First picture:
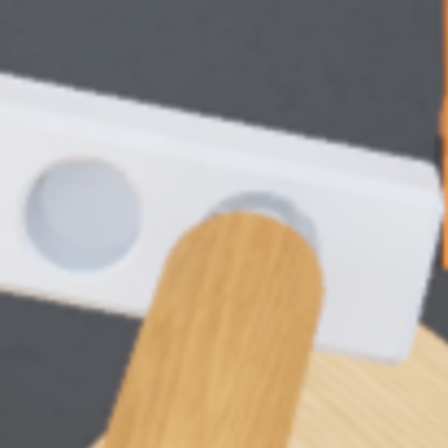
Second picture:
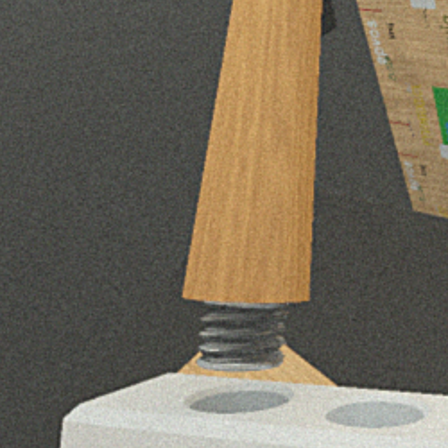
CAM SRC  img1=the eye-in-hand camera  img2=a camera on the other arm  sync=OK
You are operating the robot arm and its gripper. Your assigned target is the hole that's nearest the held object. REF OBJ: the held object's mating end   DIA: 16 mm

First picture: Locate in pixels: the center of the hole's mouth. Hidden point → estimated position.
(256, 253)

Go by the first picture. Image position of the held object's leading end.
(252, 256)

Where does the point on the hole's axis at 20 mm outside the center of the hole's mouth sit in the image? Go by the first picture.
(243, 301)

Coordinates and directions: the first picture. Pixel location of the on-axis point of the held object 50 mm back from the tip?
(202, 427)

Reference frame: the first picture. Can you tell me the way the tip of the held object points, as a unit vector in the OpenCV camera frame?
[-0.04, -0.19, 0.98]

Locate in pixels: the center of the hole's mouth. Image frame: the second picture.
(241, 397)

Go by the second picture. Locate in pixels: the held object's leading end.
(240, 364)

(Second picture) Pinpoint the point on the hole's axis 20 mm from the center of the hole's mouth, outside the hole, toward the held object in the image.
(248, 288)

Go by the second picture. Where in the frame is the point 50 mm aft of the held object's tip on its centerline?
(267, 105)

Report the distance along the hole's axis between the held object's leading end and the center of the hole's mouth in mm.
6.4 mm

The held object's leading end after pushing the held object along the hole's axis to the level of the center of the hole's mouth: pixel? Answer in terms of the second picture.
(238, 400)

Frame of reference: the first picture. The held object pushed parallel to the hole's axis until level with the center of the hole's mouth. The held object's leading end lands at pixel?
(256, 242)

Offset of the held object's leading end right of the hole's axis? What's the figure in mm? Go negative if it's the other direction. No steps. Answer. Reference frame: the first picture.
-0.5

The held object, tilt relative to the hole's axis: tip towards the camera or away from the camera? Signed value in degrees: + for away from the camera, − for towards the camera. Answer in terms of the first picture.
-3

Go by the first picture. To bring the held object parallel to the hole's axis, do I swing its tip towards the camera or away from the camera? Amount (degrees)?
Away, 3°

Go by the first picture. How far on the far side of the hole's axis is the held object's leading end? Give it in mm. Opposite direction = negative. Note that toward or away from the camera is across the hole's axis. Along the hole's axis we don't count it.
-1.7

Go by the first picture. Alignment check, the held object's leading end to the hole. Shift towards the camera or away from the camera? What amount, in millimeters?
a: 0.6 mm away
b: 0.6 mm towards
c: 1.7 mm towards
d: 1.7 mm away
d
